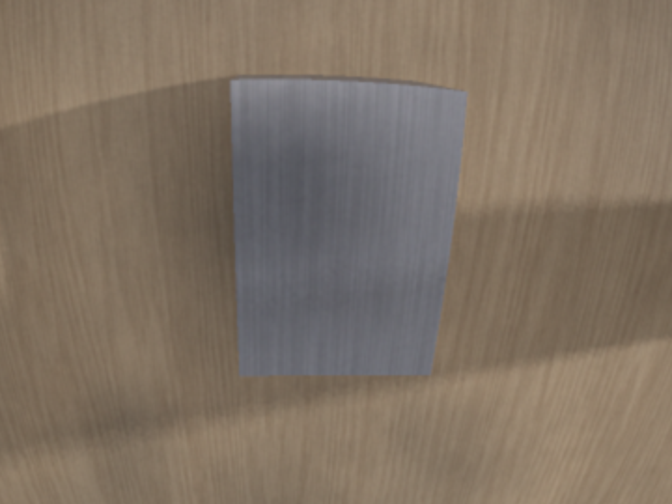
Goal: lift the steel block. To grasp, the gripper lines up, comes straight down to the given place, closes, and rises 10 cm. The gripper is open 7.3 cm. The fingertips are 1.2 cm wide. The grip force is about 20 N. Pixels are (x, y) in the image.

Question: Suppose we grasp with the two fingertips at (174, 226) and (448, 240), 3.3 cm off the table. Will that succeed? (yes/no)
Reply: yes
